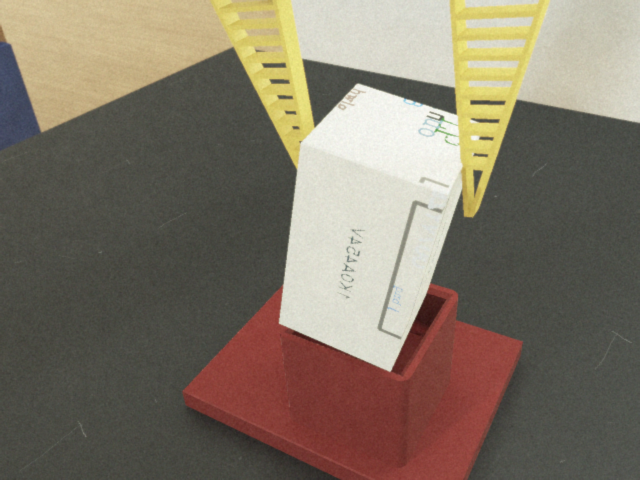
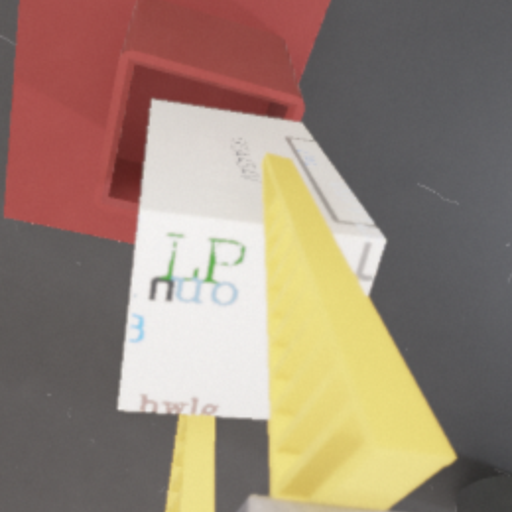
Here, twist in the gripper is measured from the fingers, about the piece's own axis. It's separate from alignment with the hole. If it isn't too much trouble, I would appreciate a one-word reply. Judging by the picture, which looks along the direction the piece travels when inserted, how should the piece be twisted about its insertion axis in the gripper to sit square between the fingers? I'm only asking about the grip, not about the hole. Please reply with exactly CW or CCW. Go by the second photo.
CW
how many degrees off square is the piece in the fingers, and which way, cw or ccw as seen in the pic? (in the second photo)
6° ccw
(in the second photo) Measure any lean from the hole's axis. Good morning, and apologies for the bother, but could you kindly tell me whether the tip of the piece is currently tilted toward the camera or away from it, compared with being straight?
Away
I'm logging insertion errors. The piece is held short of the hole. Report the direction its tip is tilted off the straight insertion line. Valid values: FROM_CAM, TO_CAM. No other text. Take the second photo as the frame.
FROM_CAM
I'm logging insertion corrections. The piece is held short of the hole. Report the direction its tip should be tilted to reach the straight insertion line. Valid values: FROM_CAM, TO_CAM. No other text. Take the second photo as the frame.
TO_CAM
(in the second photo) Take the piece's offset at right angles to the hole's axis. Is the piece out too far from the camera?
Yes
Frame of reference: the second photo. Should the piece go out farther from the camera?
No
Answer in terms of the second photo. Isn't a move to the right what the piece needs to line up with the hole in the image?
No
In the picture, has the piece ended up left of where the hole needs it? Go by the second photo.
No
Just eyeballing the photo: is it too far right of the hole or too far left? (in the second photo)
It's too far right.
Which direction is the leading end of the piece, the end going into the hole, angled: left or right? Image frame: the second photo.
left
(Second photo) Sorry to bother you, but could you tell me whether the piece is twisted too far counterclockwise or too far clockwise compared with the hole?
Counterclockwise
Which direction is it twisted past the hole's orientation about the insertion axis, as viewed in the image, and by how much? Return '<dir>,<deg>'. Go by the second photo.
counterclockwise,6
